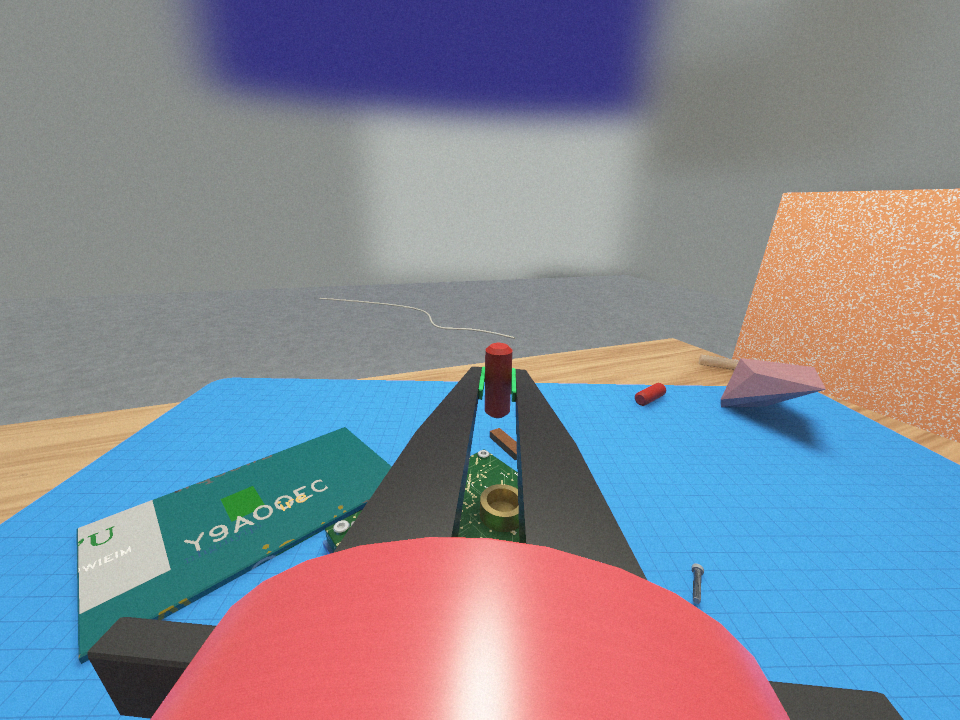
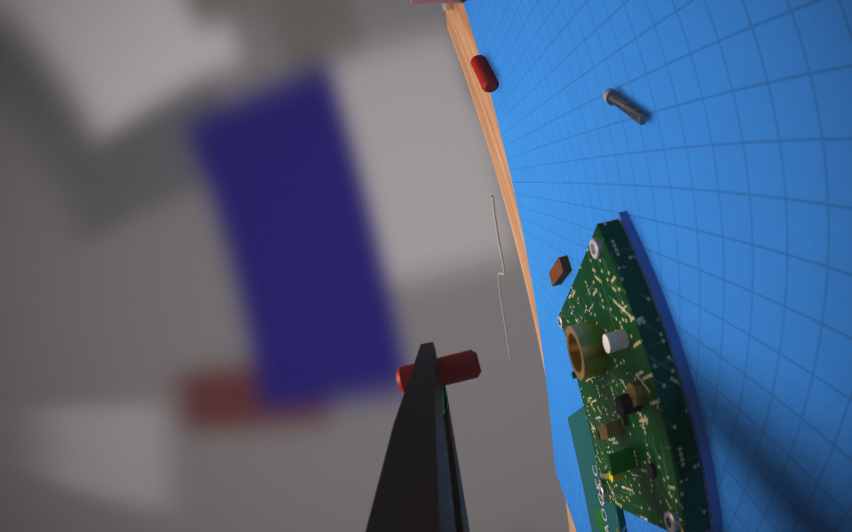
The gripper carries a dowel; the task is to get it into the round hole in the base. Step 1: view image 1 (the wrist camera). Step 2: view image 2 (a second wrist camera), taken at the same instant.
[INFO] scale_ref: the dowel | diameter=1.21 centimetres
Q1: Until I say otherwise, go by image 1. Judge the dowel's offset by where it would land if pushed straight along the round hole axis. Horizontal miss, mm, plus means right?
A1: -5.4 mm

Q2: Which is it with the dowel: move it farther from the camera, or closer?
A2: Move it closer to the camera, 16.8 mm.

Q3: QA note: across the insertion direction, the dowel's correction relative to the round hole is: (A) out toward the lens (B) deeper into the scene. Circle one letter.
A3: A

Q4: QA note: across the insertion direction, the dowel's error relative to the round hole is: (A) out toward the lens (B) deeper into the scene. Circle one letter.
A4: B

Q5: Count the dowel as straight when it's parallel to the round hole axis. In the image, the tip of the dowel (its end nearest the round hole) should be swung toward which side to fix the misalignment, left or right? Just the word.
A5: left
